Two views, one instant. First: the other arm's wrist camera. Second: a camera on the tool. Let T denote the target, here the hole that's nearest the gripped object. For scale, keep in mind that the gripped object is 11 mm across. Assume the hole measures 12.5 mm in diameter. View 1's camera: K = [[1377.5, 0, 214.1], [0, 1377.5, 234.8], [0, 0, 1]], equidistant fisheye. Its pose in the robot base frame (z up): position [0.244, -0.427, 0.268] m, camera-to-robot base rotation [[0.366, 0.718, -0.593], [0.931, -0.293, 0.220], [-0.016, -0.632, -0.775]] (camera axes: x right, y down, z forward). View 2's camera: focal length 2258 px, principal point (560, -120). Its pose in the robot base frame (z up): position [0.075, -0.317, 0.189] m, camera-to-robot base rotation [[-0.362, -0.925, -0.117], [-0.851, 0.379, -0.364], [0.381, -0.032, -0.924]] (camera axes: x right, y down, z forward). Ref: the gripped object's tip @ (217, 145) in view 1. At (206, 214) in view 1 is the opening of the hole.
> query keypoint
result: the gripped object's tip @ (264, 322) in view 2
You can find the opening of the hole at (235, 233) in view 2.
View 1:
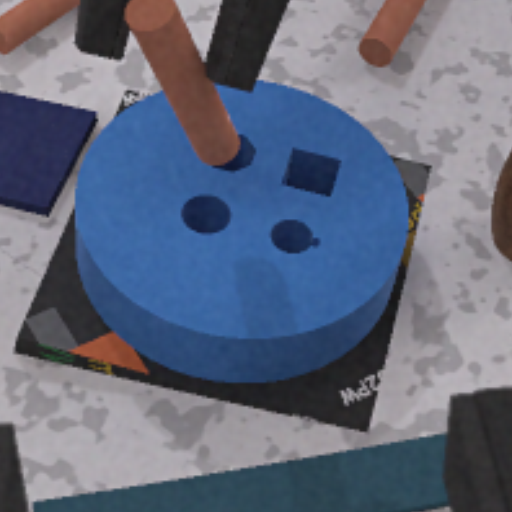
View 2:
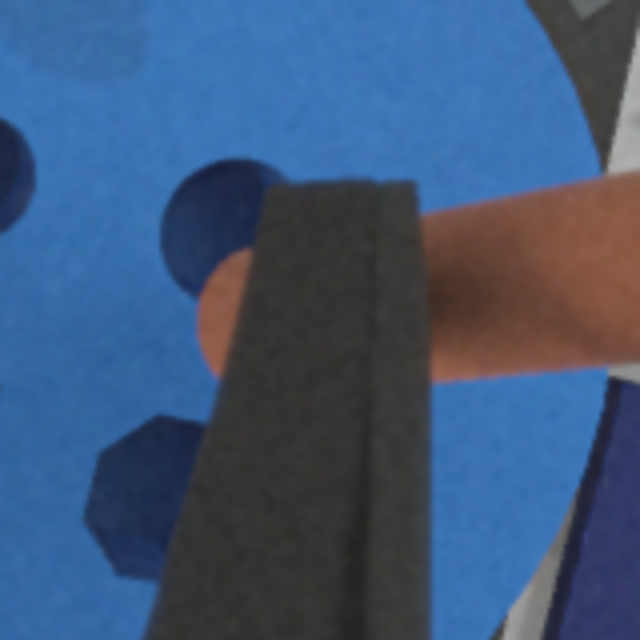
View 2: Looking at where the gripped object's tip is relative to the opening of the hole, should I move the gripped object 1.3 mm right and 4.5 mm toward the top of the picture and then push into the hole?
Not yet. Tilt the gripped object's back end 18.0° left and 10.4° toward the bottom of the picture, pivoting on its tip. Then make that move, and slide it straight in.
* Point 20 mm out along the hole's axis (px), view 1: (211, 161)
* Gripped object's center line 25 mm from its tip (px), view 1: (189, 89)
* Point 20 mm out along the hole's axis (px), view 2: (280, 259)
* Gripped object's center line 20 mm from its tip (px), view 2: (406, 301)
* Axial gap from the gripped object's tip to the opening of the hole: 20.8 mm
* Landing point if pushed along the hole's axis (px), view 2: (219, 288)
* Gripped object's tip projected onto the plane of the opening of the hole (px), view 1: (212, 200)
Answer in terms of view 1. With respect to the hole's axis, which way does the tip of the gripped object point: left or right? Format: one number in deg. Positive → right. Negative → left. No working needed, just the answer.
17.6
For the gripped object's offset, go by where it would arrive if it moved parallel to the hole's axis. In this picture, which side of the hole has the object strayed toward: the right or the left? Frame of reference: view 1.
It has strayed toward the right.
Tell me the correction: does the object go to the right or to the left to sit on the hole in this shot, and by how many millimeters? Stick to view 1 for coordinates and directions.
To the left, 1.1 millimeters
